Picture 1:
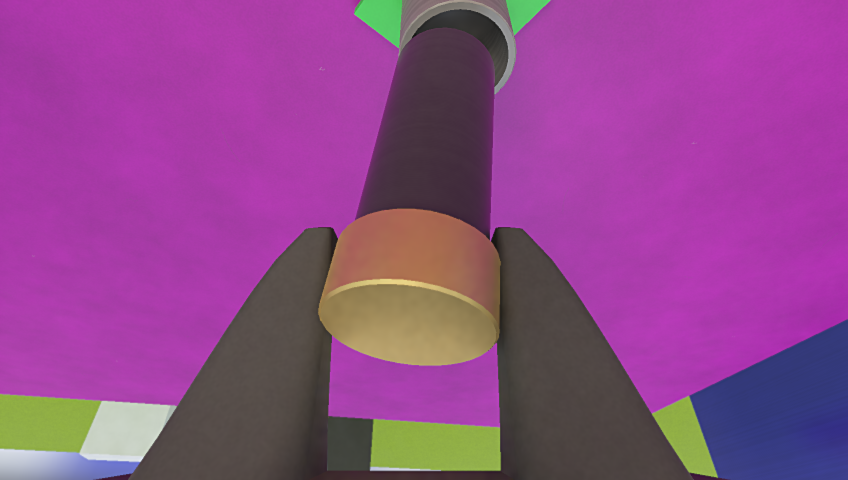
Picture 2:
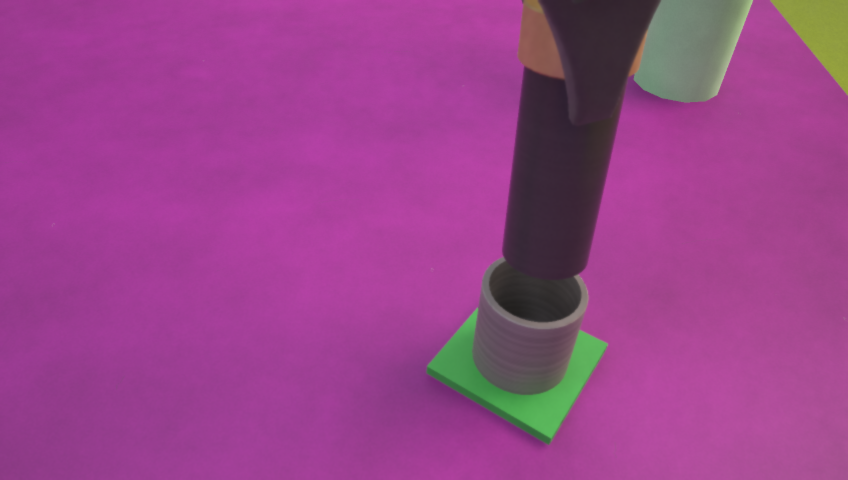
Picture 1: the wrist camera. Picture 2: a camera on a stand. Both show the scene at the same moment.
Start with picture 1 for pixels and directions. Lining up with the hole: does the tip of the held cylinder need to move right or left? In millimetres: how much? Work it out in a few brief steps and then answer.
Tip at (445, 76), hole at (457, 60)
Gap along the axis ≈ 11.2 mm
Pushed straight in, it lands at (444, 53)
Its miss has a component of 12.6 px left
Scale that way ≈ 3.48 px/mm
Offset = 12.6 / 3.48 = 3.6 mm
Answer: Right, 3.6 mm
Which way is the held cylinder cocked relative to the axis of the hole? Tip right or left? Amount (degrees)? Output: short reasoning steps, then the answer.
Tip at (445, 76)
50 mm back along its center line: (424, 215)
If it were straight, that would be at (451, 216)
The difference has a component of 27.0 px left
At about 4.88 px/mm, that's 27.0 / 4.88 = 5.5 mm
Its tail end leans asin(5.5 / 50) = 6° that way, so its tip points right
Answer: Right, 6°
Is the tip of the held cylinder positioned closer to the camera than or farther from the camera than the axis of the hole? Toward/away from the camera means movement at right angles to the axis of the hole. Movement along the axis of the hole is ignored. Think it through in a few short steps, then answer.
Picture 1: tip at (445, 76), hole at (457, 60)
Picture 2: tip at (544, 253), hole at (535, 287)
Let g be the gap along the axis, d the offset away from picture 1's camera, and s the offset to the right in picture 1
s ≈ -3.6 mm
In picture 1 it looks 3.5 mm out along the axis: 0.52 g + 0.86 d + 0.02 s = 3.5
In picture 2 it looks 11.2 mm out along the axis: 0.72 g - 0.33 d - 0.61 s = 11.2
Solving: g = 11.3 mm, d = -2.7 mm
Answer: Closer
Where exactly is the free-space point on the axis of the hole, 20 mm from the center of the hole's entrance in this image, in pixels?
(460, 102)
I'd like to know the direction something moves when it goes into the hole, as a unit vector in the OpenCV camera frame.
[0.00, -0.79, 0.61]
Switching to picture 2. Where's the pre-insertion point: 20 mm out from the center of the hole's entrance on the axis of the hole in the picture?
(545, 240)
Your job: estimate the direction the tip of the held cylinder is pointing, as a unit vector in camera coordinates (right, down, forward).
[-0.03, 0.82, 0.57]
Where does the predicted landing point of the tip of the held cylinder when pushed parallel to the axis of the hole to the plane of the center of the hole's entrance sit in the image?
(538, 278)
